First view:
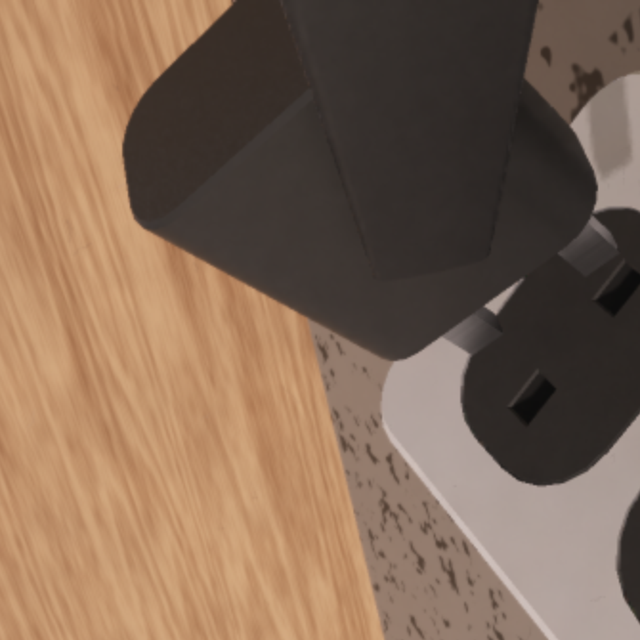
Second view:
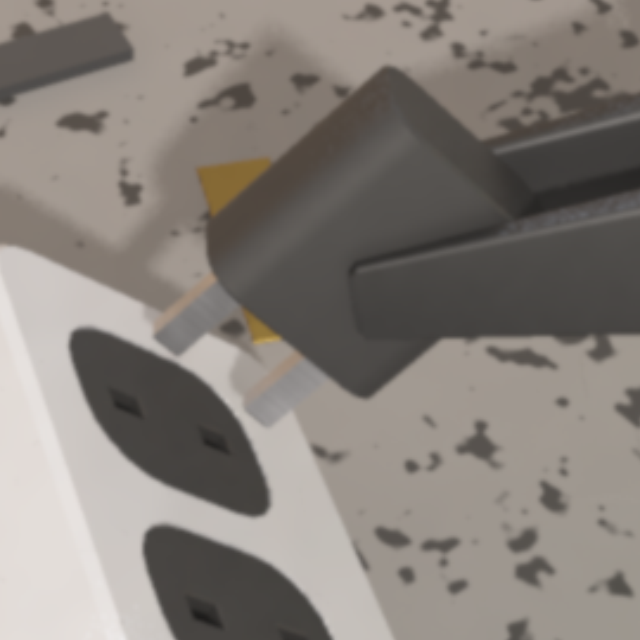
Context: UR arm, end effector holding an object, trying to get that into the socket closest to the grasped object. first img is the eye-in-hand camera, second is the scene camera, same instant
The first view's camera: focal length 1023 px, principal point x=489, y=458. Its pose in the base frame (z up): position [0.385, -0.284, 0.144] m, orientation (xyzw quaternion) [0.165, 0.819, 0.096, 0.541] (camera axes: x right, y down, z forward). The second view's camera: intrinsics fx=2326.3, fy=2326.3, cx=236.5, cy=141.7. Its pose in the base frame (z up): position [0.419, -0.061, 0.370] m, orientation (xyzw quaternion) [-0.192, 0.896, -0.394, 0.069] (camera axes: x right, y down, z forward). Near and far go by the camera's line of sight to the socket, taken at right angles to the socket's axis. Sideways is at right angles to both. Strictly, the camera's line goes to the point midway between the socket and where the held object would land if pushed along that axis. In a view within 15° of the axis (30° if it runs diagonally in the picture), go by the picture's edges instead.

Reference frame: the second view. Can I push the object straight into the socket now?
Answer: No. Swing the object's tail end 2° up in the image, pivoting on its tip. Roll it 21° counterclockwise, as seen from its tail end. Move the object 1.0 mm down in the image and 4.6 mm towards the camera. Then guide it straight in.
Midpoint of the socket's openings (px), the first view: x=574, y=343
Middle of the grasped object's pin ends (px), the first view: x=541, y=297
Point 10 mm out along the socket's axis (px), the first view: x=539, y=320
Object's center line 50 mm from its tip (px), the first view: x=314, y=125
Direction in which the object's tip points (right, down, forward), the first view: [0.57, 0.28, 0.77]
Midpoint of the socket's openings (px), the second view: x=172, y=420
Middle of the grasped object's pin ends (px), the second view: x=209, y=377
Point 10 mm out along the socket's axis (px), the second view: x=210, y=384
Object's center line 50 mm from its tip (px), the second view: x=420, y=197
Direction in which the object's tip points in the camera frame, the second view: [-0.71, 0.63, 0.32]
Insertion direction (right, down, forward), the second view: [-0.68, 0.66, 0.33]
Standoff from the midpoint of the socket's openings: 8.6 mm
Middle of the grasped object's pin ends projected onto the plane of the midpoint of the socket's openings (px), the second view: x=176, y=408
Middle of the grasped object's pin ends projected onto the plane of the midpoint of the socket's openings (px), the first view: x=571, y=318
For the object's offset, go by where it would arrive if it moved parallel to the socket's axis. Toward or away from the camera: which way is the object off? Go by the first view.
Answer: Away from the camera
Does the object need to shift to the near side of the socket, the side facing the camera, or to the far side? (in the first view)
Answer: near
